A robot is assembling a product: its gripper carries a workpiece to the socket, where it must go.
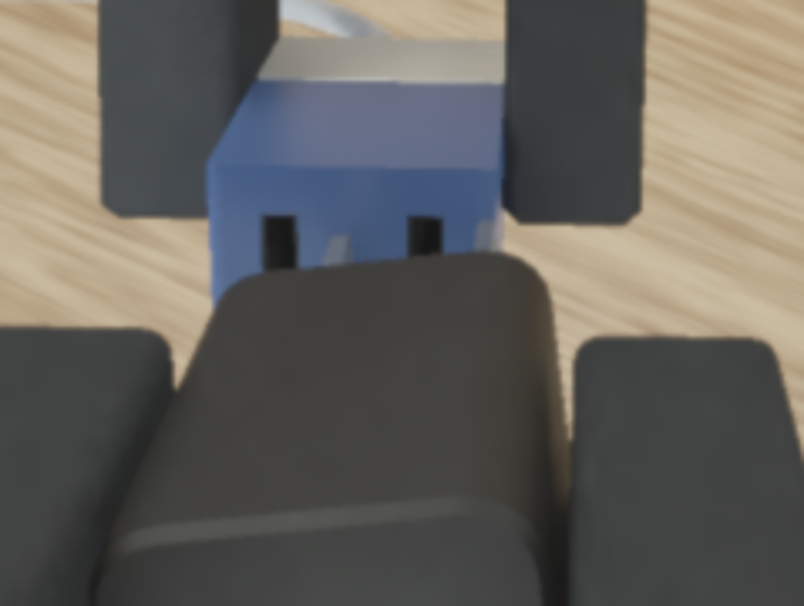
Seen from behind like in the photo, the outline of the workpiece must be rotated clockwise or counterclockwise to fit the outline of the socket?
clockwise
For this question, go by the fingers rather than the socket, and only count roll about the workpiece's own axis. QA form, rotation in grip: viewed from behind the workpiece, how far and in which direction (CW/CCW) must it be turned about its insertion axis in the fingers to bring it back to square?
7° CW
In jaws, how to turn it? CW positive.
+7°
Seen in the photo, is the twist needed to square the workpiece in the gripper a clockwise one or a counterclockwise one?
It's a clockwise twist.
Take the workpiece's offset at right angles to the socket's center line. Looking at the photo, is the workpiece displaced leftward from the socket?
No
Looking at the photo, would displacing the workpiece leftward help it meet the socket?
Yes
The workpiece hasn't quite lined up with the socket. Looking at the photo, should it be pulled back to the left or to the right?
It should be pulled back to the left.
